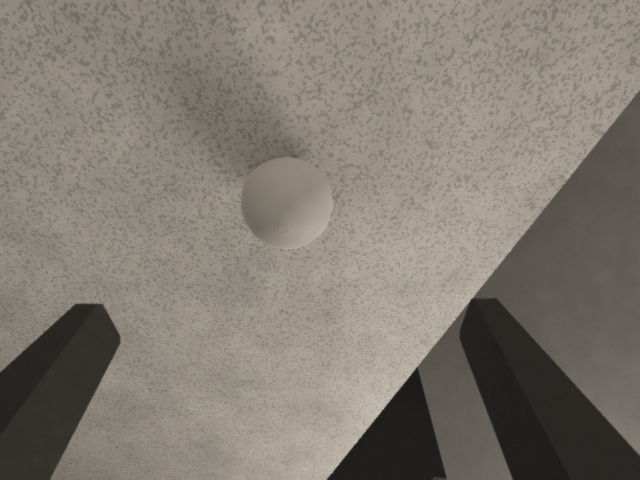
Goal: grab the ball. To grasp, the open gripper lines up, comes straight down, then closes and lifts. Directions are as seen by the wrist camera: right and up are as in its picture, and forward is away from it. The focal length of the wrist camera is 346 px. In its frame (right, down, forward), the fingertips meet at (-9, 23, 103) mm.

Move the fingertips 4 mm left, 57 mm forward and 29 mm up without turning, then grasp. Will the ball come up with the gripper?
No.

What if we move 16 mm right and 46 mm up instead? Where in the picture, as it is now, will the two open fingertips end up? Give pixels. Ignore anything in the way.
(165, 166) and (517, 162)

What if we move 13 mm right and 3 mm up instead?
(155, 311) and (508, 306)

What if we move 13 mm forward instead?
(135, 311) and (448, 307)
